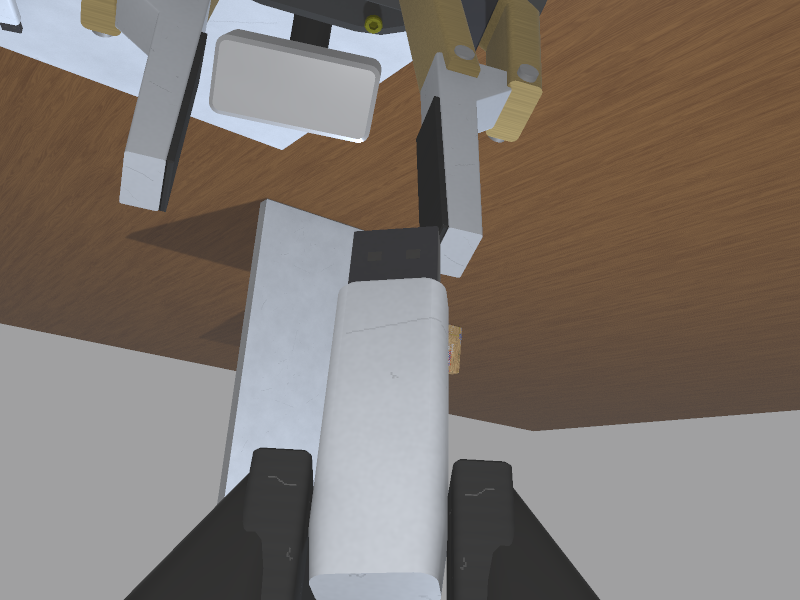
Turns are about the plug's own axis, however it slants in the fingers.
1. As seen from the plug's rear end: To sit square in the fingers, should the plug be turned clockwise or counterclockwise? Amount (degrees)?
clockwise, 10°
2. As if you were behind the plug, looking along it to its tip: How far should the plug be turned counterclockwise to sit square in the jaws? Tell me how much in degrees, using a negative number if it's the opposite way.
-10
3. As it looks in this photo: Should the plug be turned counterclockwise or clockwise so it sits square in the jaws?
clockwise
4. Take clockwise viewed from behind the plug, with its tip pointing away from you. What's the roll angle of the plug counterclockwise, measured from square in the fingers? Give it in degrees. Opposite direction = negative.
10
